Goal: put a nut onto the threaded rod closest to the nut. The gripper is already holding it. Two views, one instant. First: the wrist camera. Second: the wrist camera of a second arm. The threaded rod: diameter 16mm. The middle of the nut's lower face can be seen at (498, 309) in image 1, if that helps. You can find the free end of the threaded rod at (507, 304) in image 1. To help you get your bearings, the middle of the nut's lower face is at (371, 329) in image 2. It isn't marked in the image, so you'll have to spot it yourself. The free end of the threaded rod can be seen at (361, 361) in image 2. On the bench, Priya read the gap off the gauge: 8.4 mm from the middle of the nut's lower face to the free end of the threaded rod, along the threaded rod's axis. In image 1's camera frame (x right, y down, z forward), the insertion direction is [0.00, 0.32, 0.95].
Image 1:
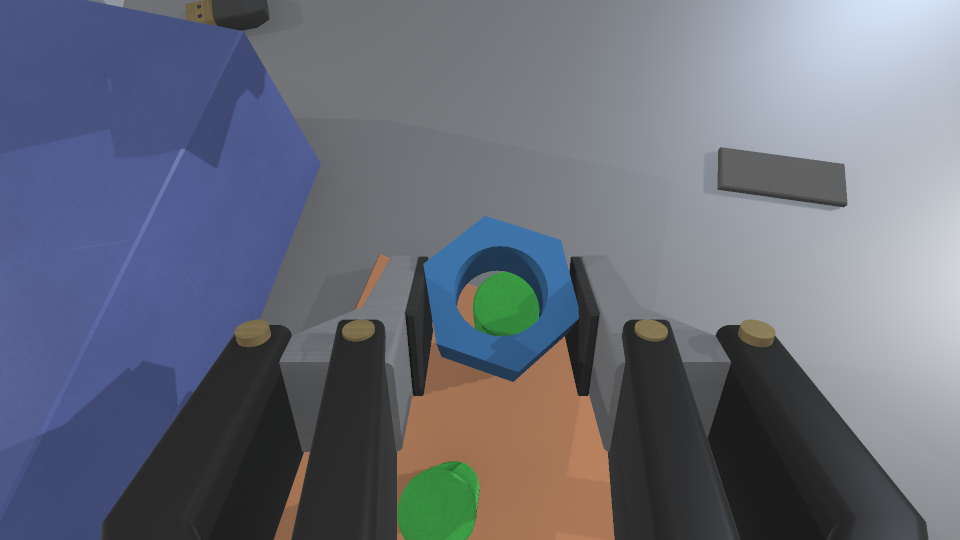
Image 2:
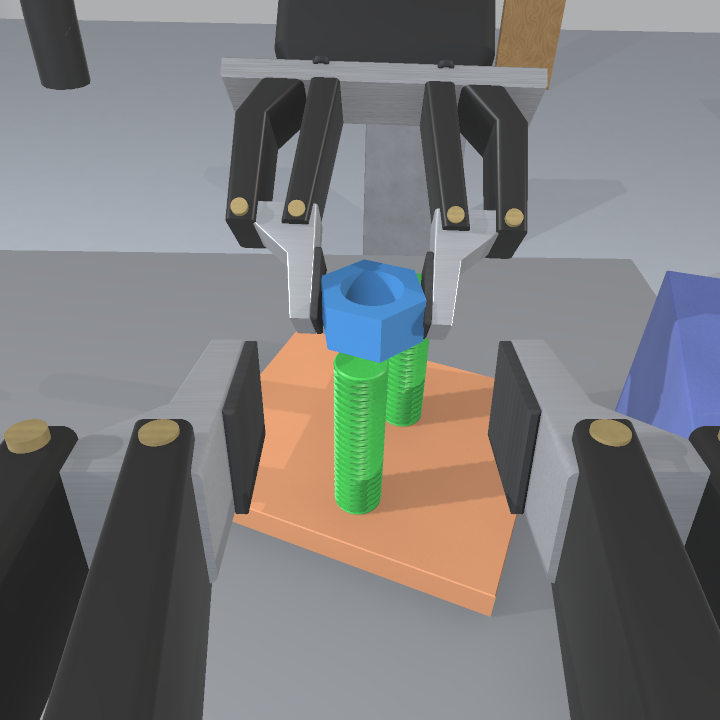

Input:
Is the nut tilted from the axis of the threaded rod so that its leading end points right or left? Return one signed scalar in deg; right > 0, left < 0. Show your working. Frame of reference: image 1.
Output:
Leading end at (498, 309)
10 mm back along its center line: (500, 295)
If it were straight, that would be at (499, 296)
The difference has a component of 0.7 px right
At about 5.41 px/mm, that's 0.7 / 5.41 = 0.1 mm
Its upper end leans asin(0.1 / 10) = 1° that way, so its leading end points left
=> -1
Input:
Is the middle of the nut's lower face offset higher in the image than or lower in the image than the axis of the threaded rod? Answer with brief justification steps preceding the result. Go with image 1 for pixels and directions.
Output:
Leading end at (498, 309), threaded rod at (507, 304)
Gap along the axis ≈ 8.4 mm
Pushed straight on, it lands at (497, 319)
Its miss has a component of 15.3 px down in the image
Scale that way ≈ 4.42 px/mm
Offset = 15.3 / 4.42 = 3.5 mm
=> Lower
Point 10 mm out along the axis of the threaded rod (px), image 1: (509, 291)
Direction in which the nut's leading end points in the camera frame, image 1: [-0.01, 0.33, 0.94]
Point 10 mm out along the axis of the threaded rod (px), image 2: (362, 332)
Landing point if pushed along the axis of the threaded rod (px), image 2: (370, 353)
